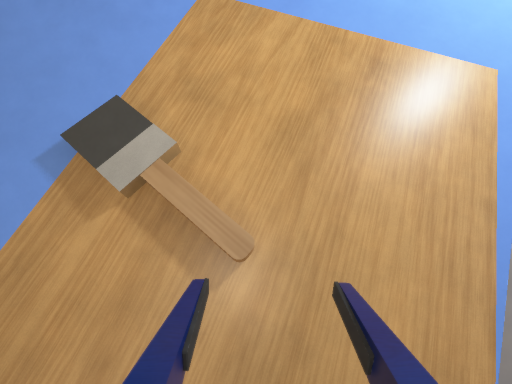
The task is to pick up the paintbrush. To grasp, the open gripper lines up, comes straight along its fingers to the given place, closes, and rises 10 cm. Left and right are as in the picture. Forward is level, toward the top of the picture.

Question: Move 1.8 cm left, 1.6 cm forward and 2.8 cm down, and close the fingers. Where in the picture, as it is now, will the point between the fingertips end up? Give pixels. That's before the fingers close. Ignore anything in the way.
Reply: [238, 261]

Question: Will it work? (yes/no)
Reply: no

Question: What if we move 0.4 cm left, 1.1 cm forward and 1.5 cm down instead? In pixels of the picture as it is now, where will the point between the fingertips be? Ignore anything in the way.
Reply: [261, 266]

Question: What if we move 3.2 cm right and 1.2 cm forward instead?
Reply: [331, 261]

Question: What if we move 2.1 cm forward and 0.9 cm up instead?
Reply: [271, 240]

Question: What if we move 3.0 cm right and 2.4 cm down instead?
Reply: [318, 288]

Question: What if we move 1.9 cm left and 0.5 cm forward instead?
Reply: [233, 275]

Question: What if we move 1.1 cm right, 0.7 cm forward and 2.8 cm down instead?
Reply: [284, 277]

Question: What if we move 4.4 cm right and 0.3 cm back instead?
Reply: [360, 293]
